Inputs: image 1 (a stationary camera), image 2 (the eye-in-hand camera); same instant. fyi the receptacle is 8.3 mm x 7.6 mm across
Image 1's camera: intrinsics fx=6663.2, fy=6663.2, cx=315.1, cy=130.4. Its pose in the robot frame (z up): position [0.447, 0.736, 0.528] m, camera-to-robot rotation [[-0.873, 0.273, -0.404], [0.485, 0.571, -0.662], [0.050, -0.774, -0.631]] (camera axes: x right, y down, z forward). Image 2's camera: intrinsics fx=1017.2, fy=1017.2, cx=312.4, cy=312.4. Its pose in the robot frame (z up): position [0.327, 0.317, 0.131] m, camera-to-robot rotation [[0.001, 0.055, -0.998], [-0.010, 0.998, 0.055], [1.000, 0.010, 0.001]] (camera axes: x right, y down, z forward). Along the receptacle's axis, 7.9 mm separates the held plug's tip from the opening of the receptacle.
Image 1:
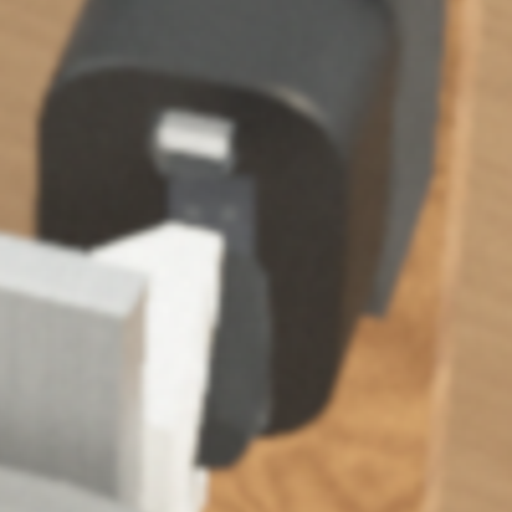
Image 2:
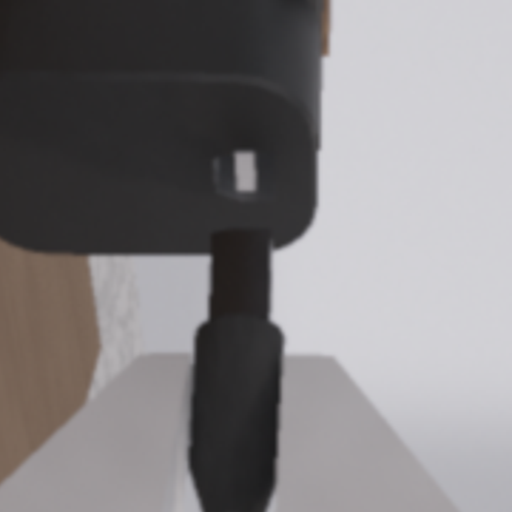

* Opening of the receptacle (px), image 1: [191, 147]
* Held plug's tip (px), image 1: [208, 204]
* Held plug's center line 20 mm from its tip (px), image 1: [211, 341]
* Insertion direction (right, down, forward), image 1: [0.22, -0.61, 0.76]
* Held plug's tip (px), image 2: [242, 242]
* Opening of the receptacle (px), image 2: [244, 176]
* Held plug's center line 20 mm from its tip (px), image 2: [237, 395]
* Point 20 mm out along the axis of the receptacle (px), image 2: [236, 299]
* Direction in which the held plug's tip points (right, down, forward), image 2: [0.00, -0.91, 0.41]
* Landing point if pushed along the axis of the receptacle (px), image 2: [245, 197]
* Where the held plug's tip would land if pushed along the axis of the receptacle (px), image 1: [228, 154]
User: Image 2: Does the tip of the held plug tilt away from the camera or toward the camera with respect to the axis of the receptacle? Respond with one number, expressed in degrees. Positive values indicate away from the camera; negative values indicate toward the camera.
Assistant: -14
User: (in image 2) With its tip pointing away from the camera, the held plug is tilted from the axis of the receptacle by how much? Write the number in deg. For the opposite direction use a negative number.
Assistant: -14
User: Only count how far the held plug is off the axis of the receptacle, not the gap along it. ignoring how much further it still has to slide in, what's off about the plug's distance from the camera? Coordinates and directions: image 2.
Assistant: it's too far
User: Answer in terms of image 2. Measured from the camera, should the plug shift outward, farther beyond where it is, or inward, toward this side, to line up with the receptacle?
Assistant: Inward
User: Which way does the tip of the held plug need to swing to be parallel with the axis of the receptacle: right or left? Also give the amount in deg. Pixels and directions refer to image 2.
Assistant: 2° right
